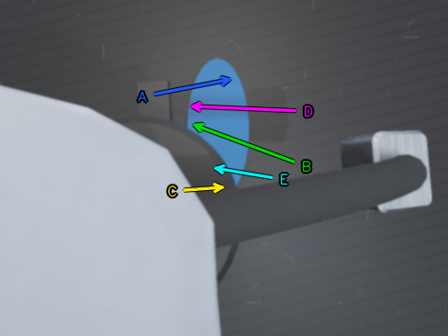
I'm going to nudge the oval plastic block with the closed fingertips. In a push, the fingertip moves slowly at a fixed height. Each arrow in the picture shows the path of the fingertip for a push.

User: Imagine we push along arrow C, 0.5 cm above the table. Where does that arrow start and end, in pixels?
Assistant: From (184, 190) to (222, 187)

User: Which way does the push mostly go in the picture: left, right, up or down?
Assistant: right

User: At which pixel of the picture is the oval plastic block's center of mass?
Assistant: (218, 128)

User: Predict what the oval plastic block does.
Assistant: It slides, and turns counterclockwise by about 15° (seen from above).
